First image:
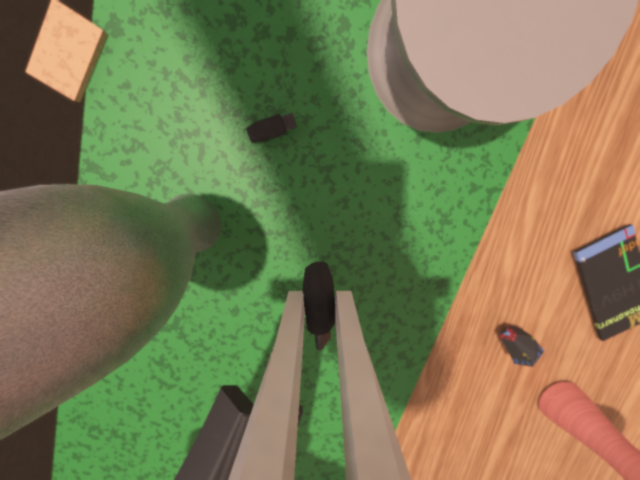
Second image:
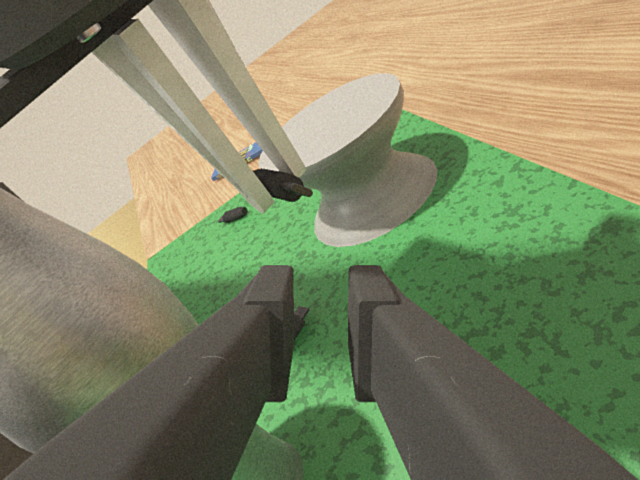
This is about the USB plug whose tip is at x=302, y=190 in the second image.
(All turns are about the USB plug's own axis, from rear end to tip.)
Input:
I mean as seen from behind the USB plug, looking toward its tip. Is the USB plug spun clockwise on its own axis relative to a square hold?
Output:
Yes
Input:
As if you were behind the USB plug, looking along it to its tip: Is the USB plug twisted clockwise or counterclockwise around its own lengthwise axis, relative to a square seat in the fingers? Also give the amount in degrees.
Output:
28° clockwise
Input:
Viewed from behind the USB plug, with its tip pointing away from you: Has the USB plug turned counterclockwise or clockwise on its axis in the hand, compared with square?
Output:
Clockwise
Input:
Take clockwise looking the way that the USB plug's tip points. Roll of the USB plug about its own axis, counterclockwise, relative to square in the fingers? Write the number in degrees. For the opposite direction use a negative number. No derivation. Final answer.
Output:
-28
